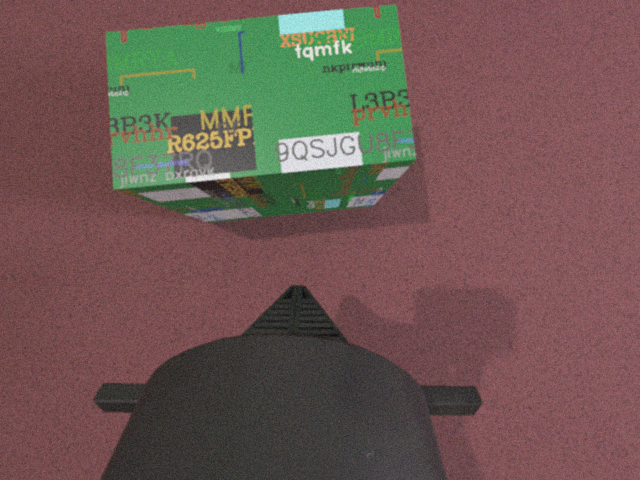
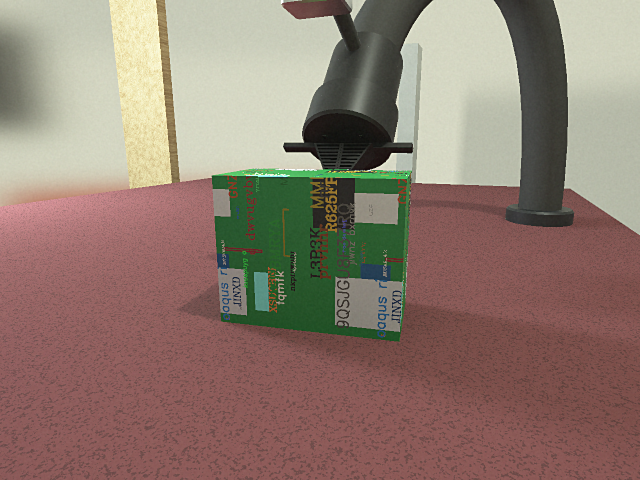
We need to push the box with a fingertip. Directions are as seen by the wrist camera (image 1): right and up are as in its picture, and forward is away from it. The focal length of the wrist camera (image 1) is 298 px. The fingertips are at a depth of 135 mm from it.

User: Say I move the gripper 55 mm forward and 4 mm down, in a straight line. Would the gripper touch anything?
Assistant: No.

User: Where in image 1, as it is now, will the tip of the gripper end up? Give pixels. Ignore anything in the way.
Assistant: (304, 282)

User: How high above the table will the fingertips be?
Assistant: 21 mm
